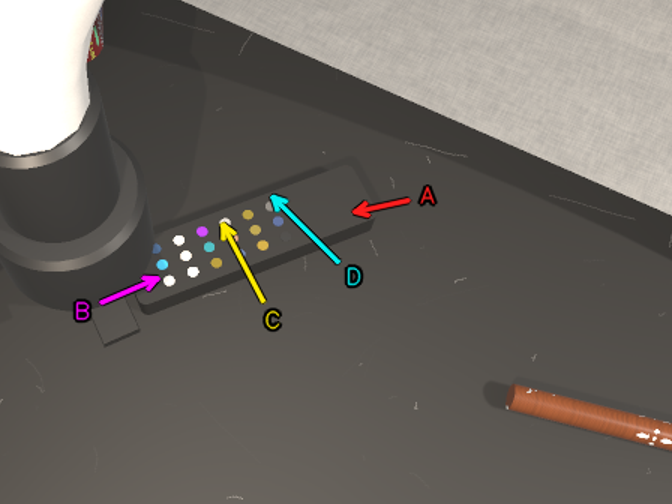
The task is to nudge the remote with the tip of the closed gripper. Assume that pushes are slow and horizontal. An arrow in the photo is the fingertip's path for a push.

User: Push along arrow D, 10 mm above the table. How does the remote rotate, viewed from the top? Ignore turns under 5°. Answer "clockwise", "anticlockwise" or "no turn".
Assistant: anticlockwise
